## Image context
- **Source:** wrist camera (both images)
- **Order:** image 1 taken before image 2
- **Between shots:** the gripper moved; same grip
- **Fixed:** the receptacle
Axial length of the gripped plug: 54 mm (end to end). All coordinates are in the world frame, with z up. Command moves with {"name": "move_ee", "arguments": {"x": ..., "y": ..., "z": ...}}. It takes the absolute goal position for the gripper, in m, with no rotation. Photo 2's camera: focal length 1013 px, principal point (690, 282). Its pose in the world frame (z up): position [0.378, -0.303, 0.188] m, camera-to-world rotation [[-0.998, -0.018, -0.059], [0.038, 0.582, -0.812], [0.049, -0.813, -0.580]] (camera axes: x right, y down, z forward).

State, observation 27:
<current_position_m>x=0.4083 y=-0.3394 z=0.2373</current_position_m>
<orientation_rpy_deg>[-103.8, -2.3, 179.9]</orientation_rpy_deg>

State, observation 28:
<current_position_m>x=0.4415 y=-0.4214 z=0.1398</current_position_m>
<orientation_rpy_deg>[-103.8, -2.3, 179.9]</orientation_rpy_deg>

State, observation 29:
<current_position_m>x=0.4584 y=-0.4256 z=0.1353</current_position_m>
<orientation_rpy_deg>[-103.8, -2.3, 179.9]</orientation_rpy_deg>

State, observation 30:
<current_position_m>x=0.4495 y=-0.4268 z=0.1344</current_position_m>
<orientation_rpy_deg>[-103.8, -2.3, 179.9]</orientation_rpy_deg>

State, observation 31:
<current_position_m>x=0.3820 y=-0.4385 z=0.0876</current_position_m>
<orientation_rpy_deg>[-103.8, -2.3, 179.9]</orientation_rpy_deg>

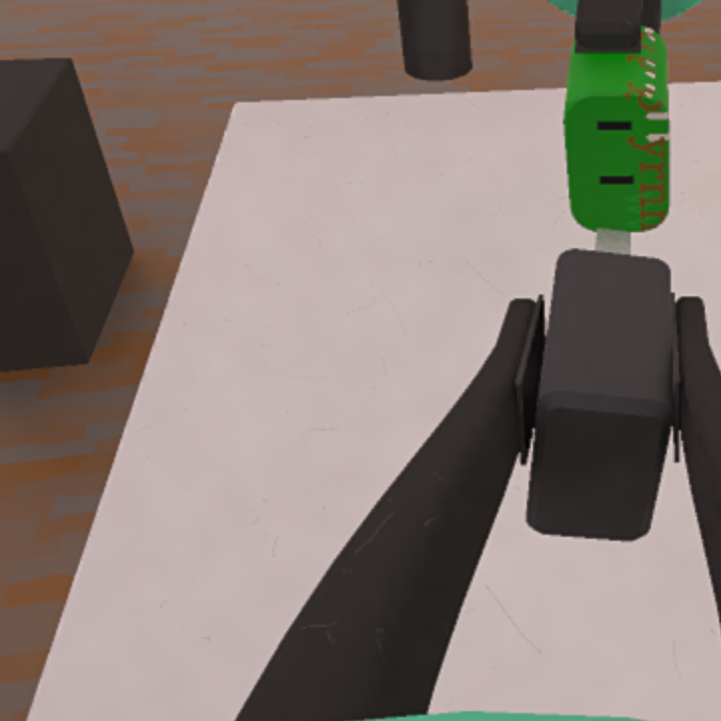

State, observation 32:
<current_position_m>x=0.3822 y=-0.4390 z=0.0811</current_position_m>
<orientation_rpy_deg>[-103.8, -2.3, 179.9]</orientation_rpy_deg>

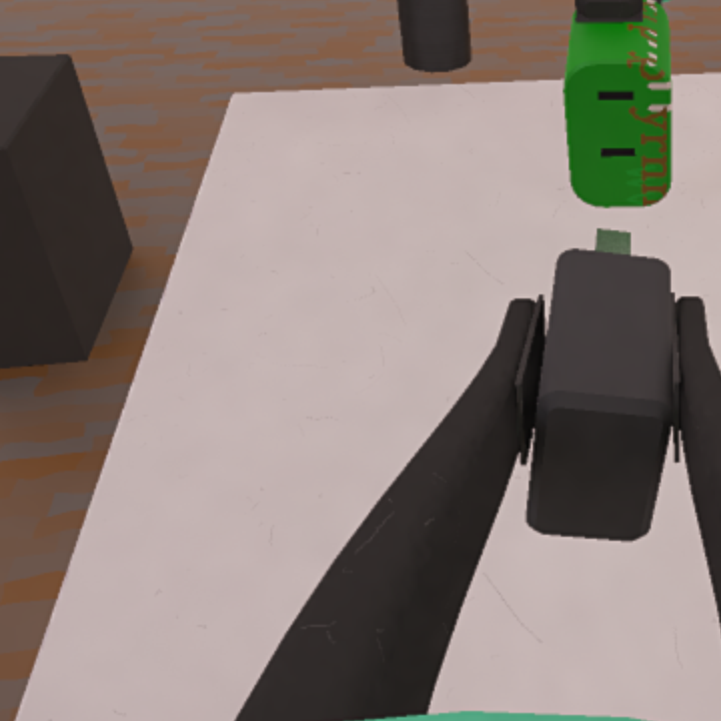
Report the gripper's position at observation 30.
x=0.4495 y=-0.4268 z=0.1344
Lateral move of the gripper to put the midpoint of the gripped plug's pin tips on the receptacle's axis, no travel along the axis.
{"name": "move_ee", "arguments": {"x": 0.3814, "y": -0.4376, "z": 0.0972}}
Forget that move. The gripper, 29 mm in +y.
{"name": "move_ee", "arguments": {"x": 0.3822, "y": -0.4100, "z": 0.0811}}
